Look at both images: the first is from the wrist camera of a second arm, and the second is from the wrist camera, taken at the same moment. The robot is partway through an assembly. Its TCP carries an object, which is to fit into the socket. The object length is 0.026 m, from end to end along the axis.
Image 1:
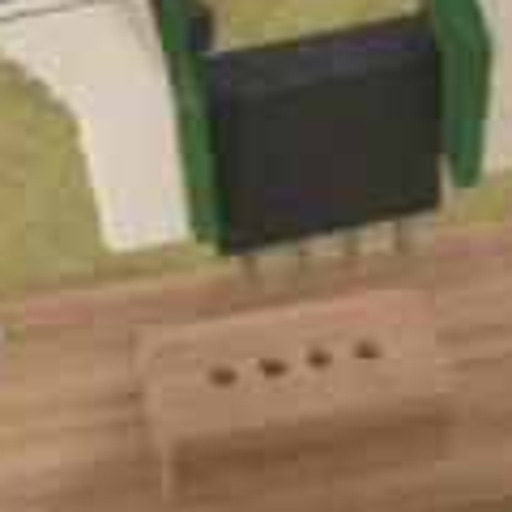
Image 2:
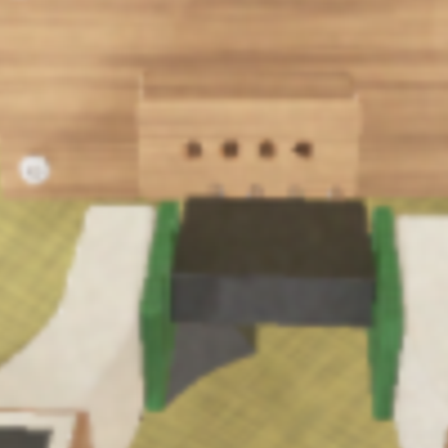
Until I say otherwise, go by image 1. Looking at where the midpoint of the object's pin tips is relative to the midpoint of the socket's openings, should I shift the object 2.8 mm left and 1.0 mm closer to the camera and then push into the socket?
Not yet. Swing the object's rear end 4° right, pivoting on its leading end. Then make that move, and guide it straight in.
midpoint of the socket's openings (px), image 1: [296, 361]
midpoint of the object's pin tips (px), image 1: [326, 271]
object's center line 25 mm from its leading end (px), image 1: [312, 60]
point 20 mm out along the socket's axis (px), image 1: [298, 217]
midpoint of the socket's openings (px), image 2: [249, 150]
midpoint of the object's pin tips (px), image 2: [275, 190]
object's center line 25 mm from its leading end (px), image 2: [272, 300]
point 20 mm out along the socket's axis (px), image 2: [255, 223]
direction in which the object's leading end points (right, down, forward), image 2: [0.02, -0.41, 0.91]
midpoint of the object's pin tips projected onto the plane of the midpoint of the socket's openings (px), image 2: [270, 148]
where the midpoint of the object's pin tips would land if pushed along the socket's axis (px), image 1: [323, 354]
